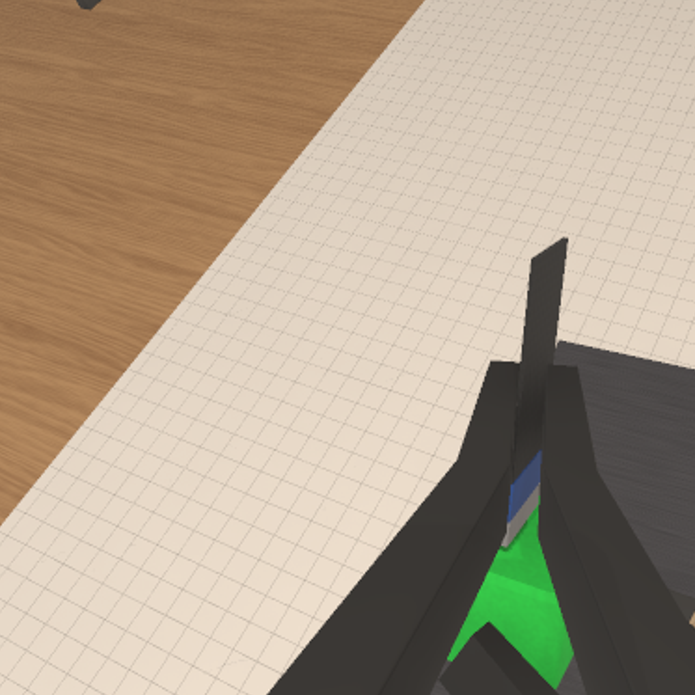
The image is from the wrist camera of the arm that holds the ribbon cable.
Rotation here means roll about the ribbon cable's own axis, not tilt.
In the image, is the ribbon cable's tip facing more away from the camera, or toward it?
Away
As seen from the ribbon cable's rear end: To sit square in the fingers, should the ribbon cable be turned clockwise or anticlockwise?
Anticlockwise
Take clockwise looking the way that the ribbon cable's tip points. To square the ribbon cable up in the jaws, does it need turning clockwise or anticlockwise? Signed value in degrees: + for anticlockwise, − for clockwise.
19
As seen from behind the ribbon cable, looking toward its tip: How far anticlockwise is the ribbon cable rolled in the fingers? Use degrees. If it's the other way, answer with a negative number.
-19
